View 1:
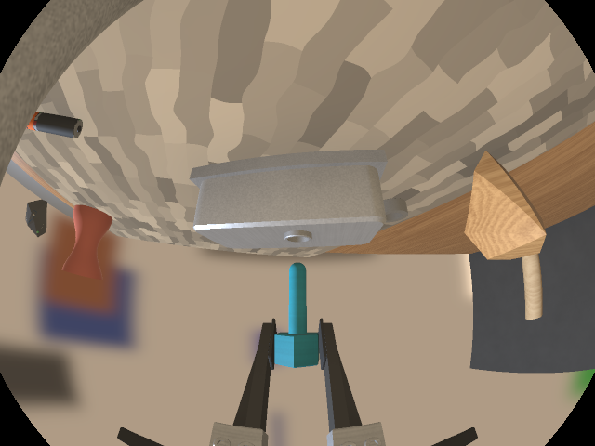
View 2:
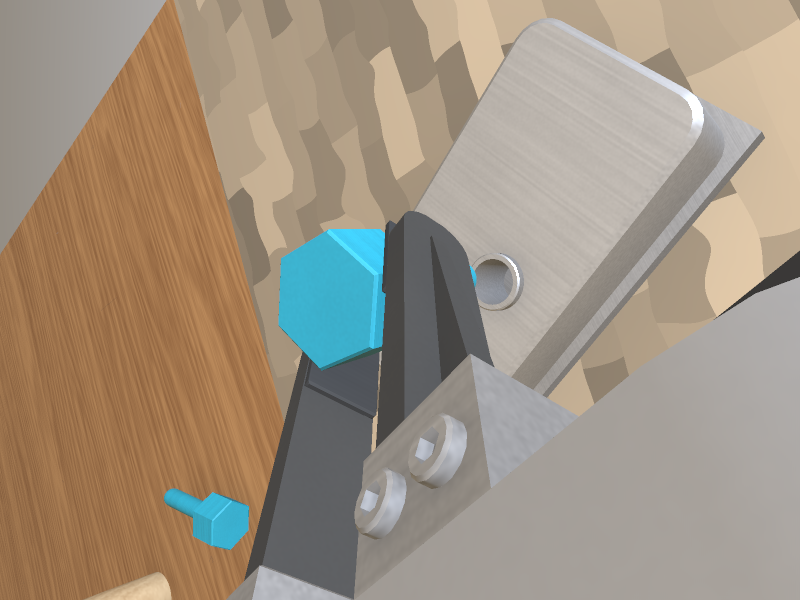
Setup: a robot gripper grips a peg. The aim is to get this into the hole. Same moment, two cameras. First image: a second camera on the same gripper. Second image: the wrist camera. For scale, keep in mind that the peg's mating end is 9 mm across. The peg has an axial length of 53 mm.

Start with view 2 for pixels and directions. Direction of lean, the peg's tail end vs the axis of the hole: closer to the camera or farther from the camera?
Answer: closer
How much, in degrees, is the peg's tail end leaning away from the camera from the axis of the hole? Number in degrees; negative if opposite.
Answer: -4
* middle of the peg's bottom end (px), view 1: x=297, y=262
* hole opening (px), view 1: x=298, y=239
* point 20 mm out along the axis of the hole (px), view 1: x=298, y=276
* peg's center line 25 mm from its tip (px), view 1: x=297, y=309
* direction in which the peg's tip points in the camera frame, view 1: [0.00, -0.91, 0.42]
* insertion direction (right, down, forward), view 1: [0.00, -0.95, 0.32]
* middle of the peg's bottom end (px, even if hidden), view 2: x=465, y=278
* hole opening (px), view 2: x=492, y=281
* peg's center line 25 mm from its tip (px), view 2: x=411, y=287
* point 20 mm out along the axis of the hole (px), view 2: x=450, y=281
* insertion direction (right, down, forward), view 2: [0.60, -0.02, 0.80]
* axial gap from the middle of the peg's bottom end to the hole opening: 12.6 mm
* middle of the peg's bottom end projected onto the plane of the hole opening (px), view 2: x=490, y=278
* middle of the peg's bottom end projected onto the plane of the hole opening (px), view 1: x=297, y=239
